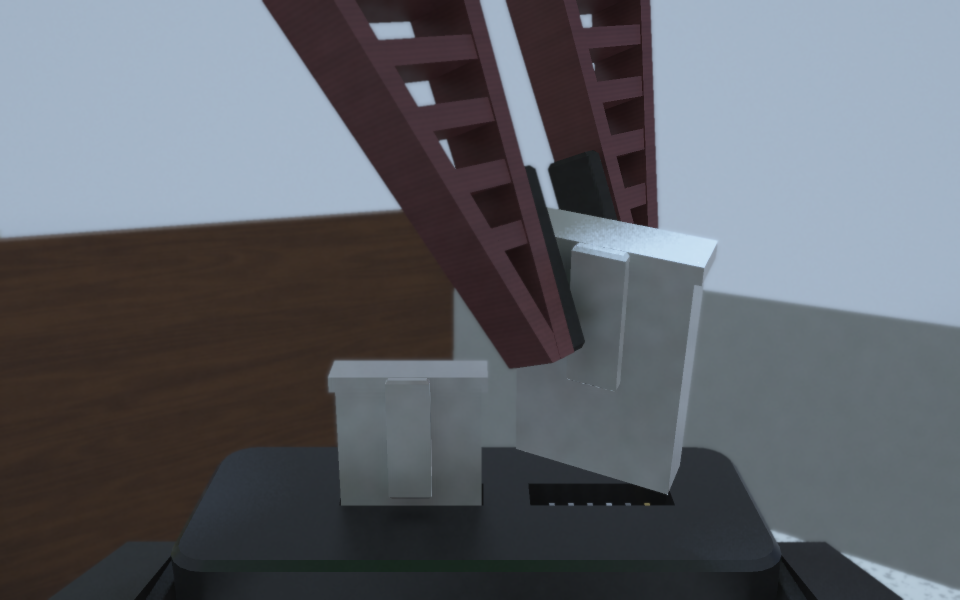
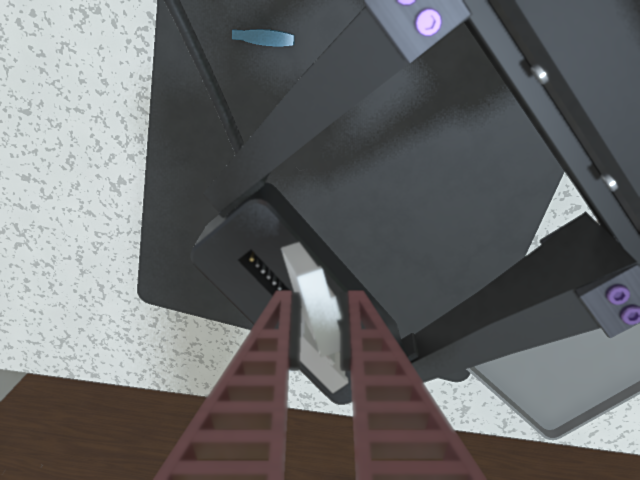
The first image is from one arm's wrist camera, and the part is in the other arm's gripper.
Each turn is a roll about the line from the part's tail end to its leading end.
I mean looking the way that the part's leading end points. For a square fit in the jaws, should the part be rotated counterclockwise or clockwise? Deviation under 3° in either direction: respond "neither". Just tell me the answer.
Clockwise
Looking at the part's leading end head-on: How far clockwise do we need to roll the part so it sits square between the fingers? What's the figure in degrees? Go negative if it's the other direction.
-15
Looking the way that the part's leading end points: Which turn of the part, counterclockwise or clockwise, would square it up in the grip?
Clockwise
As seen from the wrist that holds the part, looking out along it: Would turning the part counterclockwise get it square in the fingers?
No
